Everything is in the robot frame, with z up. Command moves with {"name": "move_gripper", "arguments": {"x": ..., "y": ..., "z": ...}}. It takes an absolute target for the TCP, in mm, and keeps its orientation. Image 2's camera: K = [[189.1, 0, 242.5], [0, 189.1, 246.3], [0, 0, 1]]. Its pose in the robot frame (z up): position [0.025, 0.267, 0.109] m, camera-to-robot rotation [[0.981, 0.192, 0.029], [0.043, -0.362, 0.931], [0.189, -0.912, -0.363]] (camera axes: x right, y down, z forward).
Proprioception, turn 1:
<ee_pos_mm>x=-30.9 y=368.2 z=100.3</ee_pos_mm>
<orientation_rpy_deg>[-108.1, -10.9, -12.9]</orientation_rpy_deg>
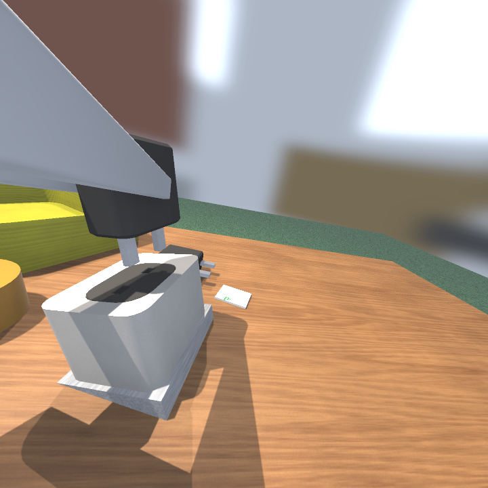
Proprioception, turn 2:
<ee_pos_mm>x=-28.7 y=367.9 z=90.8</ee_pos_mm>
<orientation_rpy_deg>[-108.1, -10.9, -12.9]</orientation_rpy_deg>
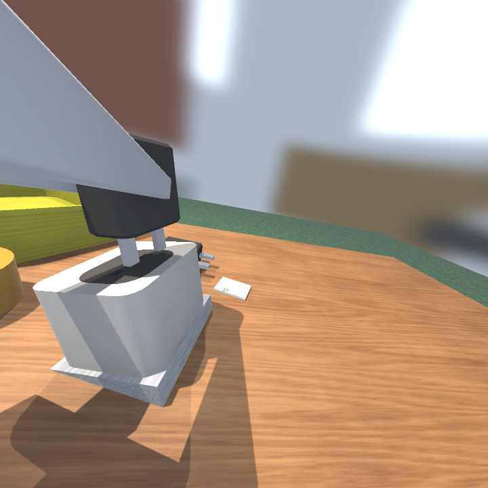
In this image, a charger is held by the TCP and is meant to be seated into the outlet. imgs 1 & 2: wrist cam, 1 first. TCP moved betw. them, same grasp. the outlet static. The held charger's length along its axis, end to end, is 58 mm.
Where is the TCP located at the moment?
x=-28.7 y=367.9 z=90.8

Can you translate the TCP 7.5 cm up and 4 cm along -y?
{"name": "move_gripper", "arguments": {"x": -28.7, "y": 327.9, "z": 165.8}}

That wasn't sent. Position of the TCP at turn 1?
x=-30.9 y=368.2 z=100.3

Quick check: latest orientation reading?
[-108.1, -10.9, -12.9]
